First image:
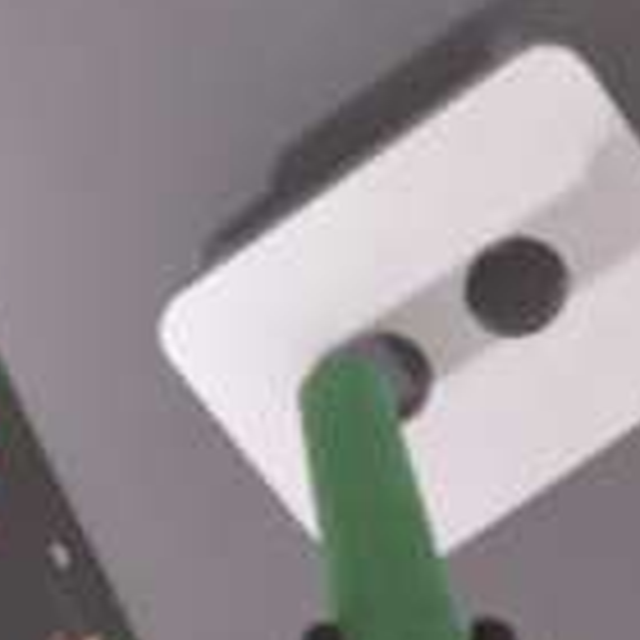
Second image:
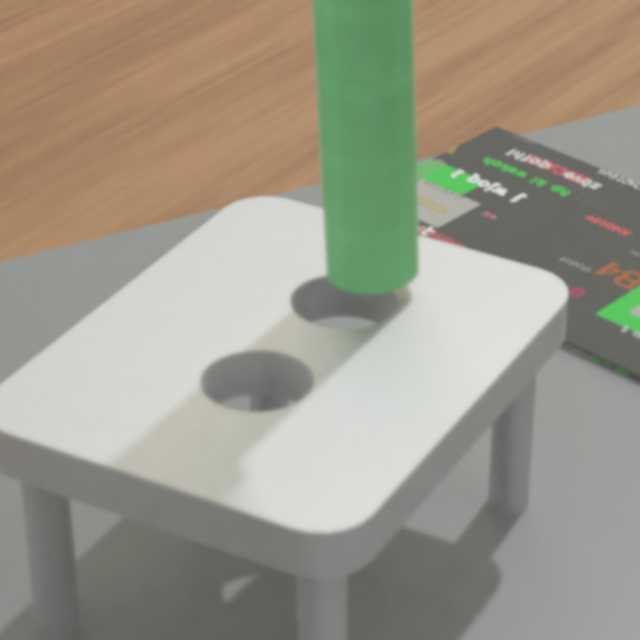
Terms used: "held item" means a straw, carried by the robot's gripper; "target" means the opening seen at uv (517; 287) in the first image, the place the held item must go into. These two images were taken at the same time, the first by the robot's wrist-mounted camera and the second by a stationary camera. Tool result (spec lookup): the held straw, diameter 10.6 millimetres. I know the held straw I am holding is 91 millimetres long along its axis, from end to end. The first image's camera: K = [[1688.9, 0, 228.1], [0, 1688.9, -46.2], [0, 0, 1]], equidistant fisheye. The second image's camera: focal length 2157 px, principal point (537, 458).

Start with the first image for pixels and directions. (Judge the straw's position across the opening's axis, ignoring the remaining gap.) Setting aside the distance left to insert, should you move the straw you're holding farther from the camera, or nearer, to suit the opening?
Nearer
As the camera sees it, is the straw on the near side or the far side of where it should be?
the far side
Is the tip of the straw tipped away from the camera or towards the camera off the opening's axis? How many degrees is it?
1 deg towards
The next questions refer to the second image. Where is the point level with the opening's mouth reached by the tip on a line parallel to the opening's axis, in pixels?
(372, 288)
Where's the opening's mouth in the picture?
(257, 380)
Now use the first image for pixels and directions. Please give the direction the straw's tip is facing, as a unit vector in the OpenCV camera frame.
[-0.02, -0.13, 0.99]
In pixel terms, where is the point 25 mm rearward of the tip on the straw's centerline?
(366, 495)
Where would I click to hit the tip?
(344, 399)
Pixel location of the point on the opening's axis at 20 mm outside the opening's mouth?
(545, 347)
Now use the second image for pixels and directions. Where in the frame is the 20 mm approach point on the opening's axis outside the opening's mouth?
(252, 214)
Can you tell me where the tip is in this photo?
(372, 269)
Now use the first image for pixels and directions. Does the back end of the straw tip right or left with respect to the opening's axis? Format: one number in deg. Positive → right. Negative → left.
+2
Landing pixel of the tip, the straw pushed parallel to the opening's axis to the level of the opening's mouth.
(343, 392)
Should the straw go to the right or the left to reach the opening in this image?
The right
